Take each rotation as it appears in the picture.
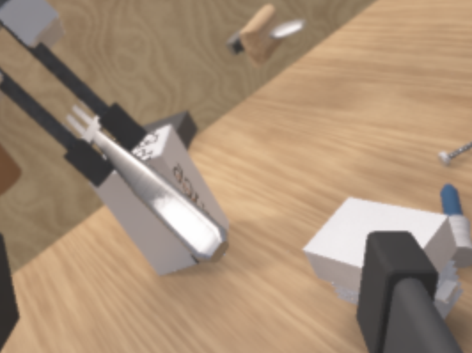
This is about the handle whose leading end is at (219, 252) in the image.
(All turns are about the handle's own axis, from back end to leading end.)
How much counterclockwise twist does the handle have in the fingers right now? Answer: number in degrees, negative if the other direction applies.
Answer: 10
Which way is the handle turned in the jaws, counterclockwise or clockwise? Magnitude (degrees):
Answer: counterclockwise, 10°
